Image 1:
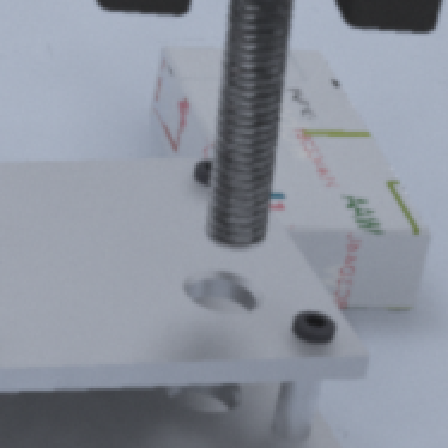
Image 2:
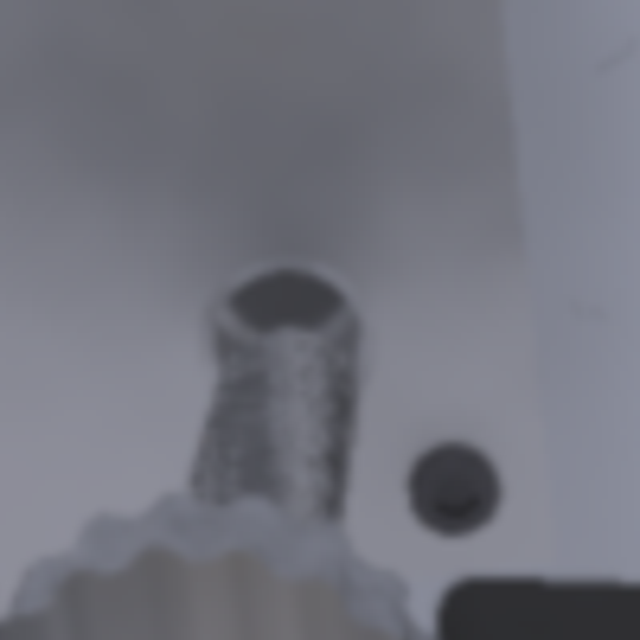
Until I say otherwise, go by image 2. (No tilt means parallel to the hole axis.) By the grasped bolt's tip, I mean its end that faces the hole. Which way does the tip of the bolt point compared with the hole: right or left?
Right
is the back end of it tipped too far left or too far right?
left
